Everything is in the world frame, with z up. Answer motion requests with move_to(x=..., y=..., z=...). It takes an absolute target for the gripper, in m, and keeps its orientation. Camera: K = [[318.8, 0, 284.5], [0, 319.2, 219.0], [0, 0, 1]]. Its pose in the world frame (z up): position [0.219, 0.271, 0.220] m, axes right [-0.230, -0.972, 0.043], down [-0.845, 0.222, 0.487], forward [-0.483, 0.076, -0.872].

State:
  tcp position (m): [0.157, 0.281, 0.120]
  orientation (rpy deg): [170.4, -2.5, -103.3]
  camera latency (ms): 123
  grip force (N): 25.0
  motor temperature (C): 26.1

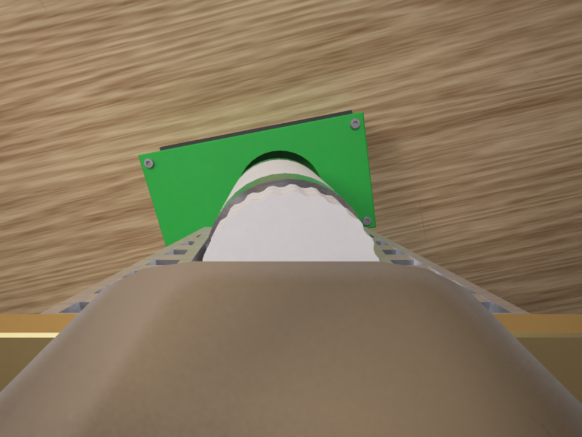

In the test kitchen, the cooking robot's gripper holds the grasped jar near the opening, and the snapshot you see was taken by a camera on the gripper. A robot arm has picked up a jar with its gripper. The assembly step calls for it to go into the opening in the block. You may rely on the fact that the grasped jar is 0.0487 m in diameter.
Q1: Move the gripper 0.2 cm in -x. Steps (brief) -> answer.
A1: Now at [0.157, 0.281, 0.120]
Move by [-0.002, 0.000, 0.000]
x: 0.157 - 0.002 = 0.155
y: 0.281 + 0.000 = 0.281
z: 0.120 + 0.000 = 0.120
Answer: move_to(x=0.155, y=0.281, z=0.120)

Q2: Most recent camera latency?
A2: 123 ms

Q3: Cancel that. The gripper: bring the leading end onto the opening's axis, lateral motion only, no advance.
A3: move_to(x=0.158, y=0.280, z=0.120)
